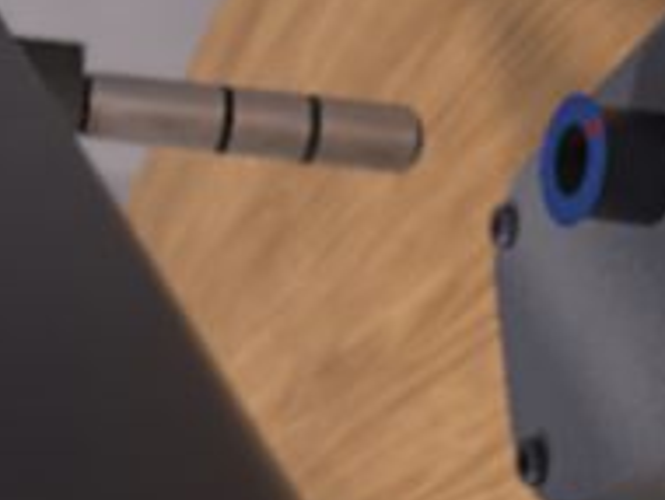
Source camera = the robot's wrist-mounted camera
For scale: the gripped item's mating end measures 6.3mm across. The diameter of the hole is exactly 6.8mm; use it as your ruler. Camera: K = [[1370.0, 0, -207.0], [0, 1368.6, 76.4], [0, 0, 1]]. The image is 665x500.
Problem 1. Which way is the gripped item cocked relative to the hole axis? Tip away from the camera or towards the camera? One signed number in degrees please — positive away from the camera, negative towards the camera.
-0.8
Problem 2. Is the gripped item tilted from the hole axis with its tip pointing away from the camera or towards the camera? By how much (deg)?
0.8 degrees towards
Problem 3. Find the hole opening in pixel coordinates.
(571, 159)
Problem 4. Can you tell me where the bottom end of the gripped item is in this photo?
(415, 141)
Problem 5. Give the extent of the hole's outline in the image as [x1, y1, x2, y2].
[553, 122, 590, 197]
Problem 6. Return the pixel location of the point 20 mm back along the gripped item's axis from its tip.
(187, 115)
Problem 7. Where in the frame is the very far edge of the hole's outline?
(554, 157)
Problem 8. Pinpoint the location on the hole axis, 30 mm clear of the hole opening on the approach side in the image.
(226, 120)
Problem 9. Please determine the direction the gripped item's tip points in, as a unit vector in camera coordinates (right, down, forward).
[0.99, 0.11, -0.11]
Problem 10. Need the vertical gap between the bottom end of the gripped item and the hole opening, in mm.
13.4
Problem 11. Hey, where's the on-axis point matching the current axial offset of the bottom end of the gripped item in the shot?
(414, 142)
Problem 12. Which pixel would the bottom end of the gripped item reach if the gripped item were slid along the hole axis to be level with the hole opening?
(571, 158)
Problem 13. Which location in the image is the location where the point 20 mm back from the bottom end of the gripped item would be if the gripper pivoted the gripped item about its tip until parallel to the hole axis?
(188, 115)
